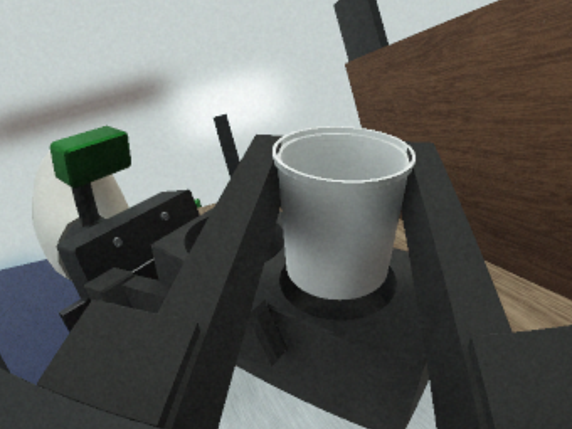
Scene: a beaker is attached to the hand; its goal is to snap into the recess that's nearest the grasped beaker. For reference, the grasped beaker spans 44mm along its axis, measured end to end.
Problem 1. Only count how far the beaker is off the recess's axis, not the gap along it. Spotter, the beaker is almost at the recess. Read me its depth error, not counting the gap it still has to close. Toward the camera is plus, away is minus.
-1.8 mm
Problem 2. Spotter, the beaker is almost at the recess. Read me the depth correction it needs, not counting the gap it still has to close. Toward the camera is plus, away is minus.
+1.8 mm
